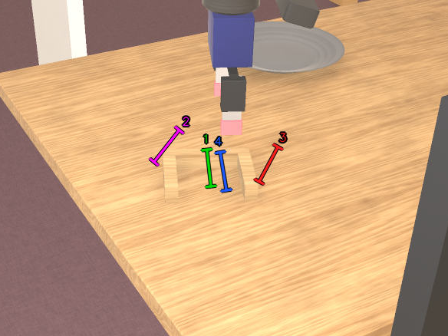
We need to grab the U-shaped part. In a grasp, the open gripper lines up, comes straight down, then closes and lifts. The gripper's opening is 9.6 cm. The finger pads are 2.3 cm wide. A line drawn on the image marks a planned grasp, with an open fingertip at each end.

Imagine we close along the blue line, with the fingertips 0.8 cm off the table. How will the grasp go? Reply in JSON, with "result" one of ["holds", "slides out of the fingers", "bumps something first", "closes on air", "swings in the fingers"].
{"result": "holds"}
